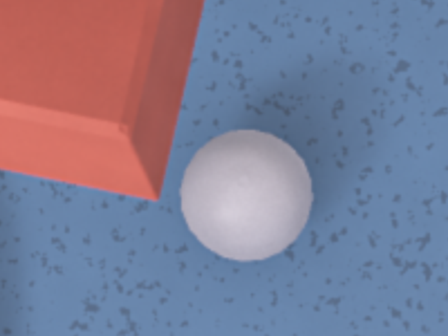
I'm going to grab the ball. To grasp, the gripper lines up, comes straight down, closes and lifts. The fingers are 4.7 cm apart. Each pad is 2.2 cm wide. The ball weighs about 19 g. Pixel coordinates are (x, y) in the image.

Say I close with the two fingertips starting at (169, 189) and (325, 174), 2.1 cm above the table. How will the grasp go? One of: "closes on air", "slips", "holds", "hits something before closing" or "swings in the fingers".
holds
